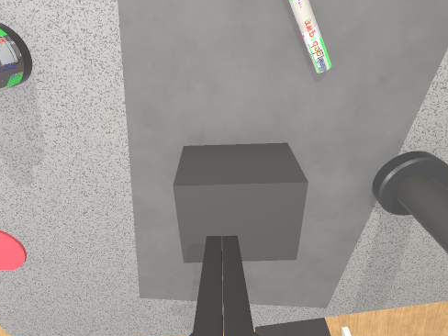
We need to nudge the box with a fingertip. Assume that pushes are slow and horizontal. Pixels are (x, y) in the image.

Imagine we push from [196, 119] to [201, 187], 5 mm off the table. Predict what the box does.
It slides, and turns counterclockwise by about 30° (seen from above).
